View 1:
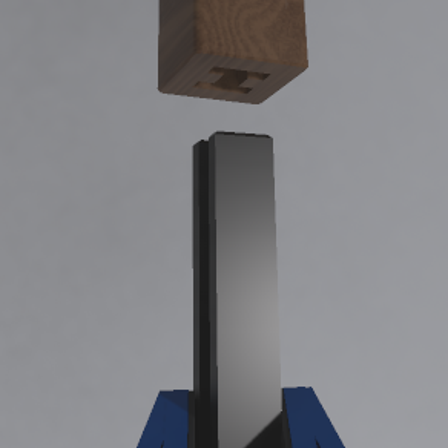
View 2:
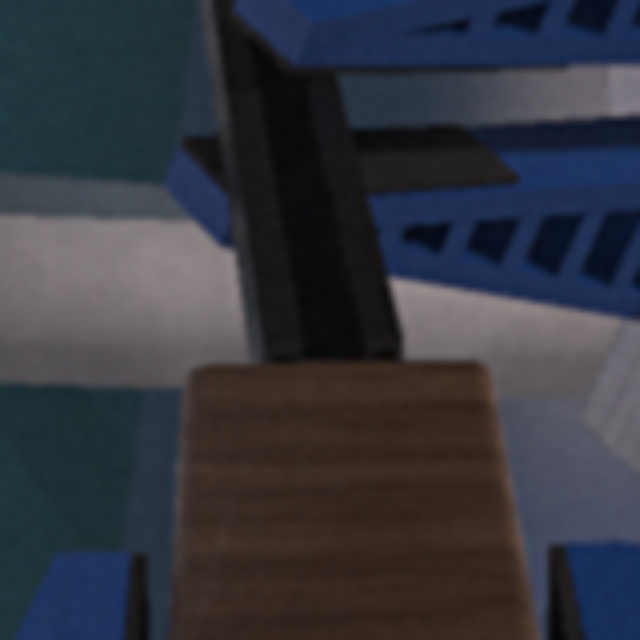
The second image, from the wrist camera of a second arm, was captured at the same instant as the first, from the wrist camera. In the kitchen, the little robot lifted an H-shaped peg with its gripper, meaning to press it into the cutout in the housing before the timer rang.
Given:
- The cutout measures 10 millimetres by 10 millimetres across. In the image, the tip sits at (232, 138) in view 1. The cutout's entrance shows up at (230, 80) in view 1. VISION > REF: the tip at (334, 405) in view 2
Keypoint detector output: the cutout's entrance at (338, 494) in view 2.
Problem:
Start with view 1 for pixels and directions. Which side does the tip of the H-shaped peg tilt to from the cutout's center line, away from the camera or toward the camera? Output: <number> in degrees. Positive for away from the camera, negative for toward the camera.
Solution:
-5
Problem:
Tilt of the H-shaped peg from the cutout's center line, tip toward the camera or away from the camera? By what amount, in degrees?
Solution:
Toward, 5°
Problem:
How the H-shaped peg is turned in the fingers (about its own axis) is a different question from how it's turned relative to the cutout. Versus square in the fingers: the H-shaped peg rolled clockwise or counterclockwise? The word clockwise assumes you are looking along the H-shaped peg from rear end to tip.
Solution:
Clockwise
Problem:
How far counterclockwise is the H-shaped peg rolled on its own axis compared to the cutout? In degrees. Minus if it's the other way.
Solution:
0
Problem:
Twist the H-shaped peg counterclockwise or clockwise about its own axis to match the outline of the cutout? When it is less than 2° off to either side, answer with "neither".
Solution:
neither
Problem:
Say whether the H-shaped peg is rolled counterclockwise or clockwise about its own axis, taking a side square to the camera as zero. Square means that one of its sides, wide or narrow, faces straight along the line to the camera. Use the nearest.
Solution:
Clockwise
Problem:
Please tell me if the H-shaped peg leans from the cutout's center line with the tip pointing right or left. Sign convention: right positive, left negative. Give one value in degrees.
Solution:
0
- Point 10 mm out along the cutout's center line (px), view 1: (232, 138)
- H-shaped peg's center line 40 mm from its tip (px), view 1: (236, 408)
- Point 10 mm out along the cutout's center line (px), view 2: (333, 404)
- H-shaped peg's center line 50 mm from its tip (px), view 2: (270, 74)
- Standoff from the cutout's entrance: 10 mm
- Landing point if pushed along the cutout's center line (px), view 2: (339, 494)
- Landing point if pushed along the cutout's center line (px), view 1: (230, 80)
